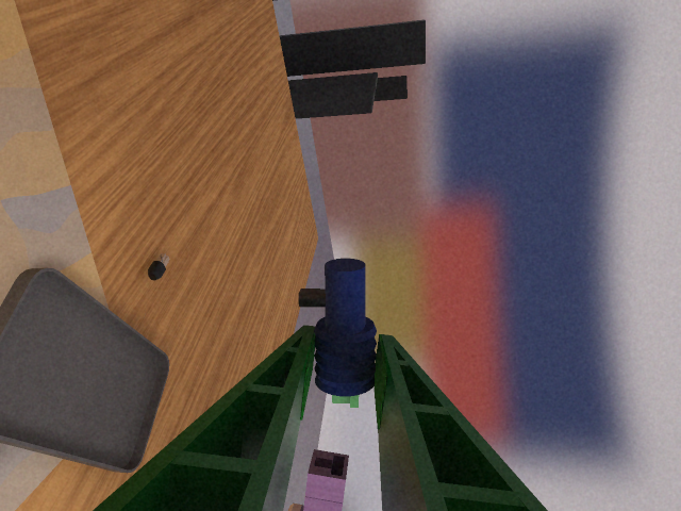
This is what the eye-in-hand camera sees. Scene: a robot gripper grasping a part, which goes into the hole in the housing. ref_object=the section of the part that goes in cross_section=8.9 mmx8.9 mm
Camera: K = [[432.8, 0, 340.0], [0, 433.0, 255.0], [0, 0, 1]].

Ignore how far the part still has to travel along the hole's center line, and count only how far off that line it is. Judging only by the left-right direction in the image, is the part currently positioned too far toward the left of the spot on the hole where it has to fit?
No
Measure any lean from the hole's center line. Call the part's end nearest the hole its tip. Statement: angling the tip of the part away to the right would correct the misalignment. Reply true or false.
false
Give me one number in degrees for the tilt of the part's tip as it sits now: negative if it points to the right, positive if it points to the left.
-7°
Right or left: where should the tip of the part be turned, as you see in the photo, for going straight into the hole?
left
